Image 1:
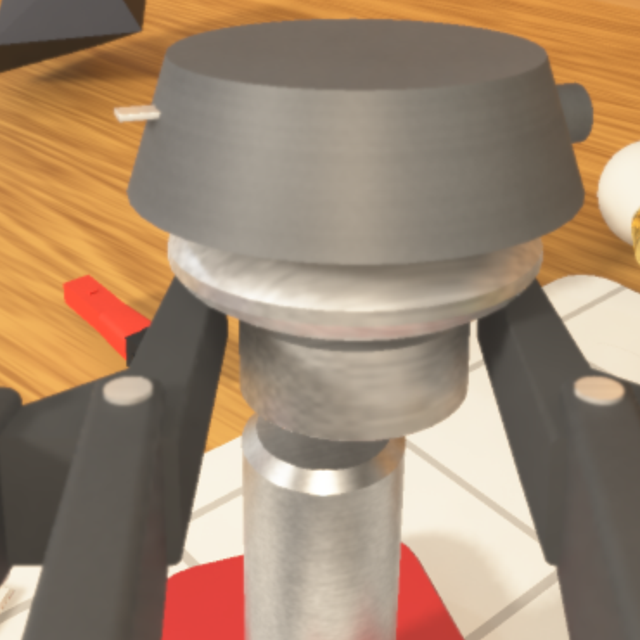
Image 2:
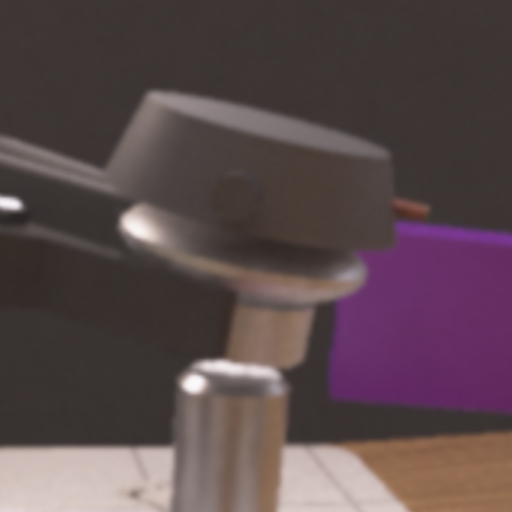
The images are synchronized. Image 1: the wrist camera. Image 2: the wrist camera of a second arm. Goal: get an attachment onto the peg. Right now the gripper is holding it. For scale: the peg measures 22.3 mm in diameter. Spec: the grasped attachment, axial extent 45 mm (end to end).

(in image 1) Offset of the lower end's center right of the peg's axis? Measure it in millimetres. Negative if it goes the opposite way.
3.8

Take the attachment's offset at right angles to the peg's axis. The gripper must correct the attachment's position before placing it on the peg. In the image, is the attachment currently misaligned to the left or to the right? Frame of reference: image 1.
To the right

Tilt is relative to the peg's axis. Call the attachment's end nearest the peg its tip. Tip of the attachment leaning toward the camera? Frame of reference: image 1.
Yes

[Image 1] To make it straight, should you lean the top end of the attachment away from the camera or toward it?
toward

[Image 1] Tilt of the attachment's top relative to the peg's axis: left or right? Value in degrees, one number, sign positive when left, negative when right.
1

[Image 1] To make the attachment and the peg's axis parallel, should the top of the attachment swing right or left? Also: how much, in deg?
1° right
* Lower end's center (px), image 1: [353, 381]
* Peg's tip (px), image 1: [324, 425]
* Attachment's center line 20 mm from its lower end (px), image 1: [354, 240]
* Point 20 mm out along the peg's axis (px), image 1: [326, 297]
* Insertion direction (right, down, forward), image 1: [-0.02, 0.93, 0.37]
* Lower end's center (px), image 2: [228, 343]
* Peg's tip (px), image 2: [234, 373]
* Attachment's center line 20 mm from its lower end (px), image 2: [247, 248]
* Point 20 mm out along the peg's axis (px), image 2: [241, 278]
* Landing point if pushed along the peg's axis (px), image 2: [225, 377]
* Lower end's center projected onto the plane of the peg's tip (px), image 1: [352, 425]
